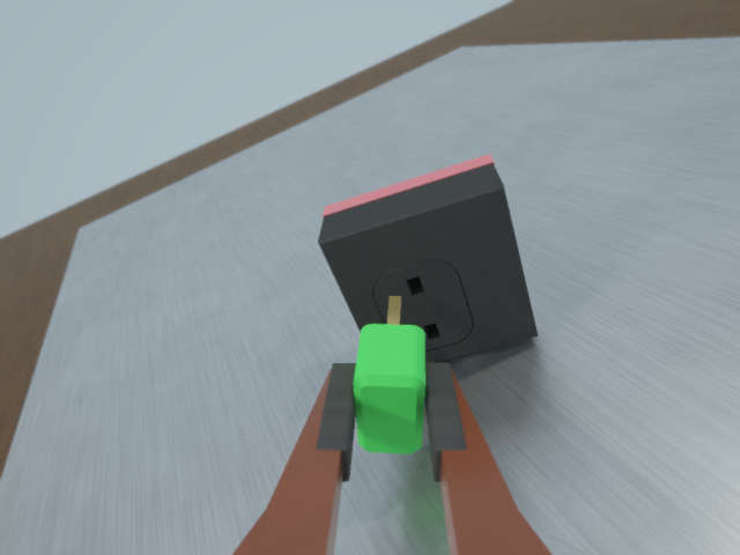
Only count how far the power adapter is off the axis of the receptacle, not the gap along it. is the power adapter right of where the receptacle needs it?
no
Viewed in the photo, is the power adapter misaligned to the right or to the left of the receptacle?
Left
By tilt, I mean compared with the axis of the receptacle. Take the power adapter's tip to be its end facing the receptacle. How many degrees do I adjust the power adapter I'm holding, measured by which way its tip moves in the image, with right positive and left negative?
-3.4°
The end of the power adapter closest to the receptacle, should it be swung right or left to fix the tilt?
It should be swung left.
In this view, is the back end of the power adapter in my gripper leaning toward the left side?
Yes
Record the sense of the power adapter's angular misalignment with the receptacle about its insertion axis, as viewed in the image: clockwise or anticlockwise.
clockwise
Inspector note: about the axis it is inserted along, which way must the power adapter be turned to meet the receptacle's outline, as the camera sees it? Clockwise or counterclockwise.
counterclockwise
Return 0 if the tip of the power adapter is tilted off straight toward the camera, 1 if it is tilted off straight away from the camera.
0
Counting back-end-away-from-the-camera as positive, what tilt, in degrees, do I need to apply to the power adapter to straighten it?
-5.0 degrees
